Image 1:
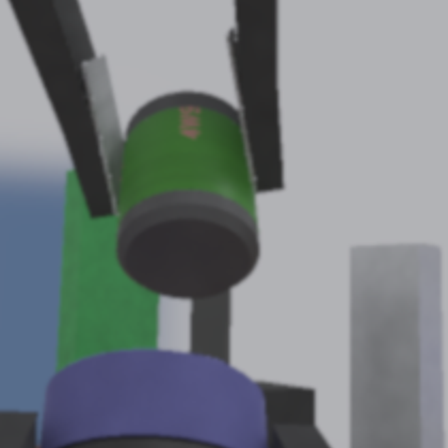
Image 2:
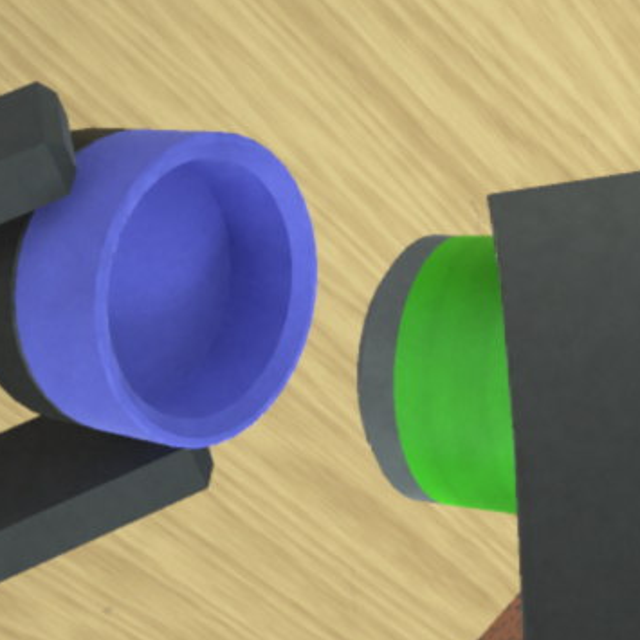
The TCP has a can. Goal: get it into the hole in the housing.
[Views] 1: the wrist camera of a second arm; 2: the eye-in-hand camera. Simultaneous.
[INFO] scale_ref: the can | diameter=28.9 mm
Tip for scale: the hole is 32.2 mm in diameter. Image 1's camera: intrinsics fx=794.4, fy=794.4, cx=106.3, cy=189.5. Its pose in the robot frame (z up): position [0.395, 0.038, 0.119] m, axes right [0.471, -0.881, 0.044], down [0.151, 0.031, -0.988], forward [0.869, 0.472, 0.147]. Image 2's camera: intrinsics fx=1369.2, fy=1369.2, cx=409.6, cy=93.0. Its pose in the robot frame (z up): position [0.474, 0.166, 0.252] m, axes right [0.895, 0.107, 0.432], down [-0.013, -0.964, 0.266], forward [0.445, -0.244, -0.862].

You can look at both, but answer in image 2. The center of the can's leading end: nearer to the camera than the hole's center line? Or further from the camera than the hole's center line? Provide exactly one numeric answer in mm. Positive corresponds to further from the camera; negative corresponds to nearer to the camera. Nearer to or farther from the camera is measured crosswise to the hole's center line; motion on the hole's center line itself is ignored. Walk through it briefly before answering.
Image 2: leading end at (417, 364), hole at (218, 288)
Image 1: leading end at (187, 261), hole at (153, 399)
Let g be the gap along the axis, d the offset away from image 2's camera, and s the offset downward in image 2
s ≈ 5.5 mm
In image 2 it looks 23.0 mm out along the axis: 0.73 g + 0.69 d - 0.02 s = 23.0
In image 1 it looks 27.0 mm out along the axis: 0.91 g - 0.31 d + 0.28 s = 27.0
Solving: g = 29.0 mm, d = 2.9 mm
Answer: 2.9
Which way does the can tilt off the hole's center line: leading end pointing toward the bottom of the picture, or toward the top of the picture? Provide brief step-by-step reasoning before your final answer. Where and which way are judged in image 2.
Leading end at (417, 364)
10 mm back along its center line: (497, 370)
If it were straight, that would be at (493, 376)
The difference has a component of 6.1 px toward the top of the picture
At about 9.48 px/mm, that's 6.1 / 9.48 = 0.6 mm
Its rear end leans asin(0.6 / 10) = 3° that way, so its leading end points toward the bottom of the picture
Answer: down
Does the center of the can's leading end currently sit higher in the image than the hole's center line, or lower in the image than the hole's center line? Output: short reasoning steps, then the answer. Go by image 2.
Leading end at (417, 364), hole at (218, 288)
Gap along the axis ≈ 29.0 mm
Pushed straight in, it lands at (227, 335)
Its miss has a component of 45.0 px toward the bottom of the picture
Scale that way ≈ 8.23 px/mm
Offset = 45.0 / 8.23 = 5.5 mm
Answer: lower
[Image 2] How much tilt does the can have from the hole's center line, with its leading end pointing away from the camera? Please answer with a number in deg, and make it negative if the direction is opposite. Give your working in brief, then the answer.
Leading end at (417, 364)
10 mm back along its center line: (497, 370)
If it were straight, that would be at (493, 376)
The difference has a component of 3.9 px further from the camera
At about 4.92 px/mm, that's 3.9 / 4.92 = 0.8 mm
Its rear end leans asin(0.8 / 10) = 5° that way, so its leading end points nearer to the camera
Answer: -5
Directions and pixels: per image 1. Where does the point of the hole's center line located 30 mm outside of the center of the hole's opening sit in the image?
(156, 260)
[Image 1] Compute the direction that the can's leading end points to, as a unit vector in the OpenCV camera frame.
[-0.07, 0.70, -0.71]
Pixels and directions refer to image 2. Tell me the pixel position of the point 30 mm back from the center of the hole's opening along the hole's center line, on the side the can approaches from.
(416, 313)
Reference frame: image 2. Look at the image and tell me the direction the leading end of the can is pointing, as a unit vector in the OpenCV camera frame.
[-0.86, 0.04, 0.51]
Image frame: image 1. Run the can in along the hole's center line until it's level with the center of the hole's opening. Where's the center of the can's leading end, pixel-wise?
(188, 397)
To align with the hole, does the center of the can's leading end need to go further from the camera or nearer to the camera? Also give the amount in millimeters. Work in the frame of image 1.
1.3 mm further
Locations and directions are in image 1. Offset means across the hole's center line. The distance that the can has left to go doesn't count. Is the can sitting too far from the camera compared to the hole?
No
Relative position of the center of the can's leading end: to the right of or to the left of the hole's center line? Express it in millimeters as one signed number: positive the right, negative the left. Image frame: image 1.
6.1
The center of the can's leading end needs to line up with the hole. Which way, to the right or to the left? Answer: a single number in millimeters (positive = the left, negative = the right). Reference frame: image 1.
6.1
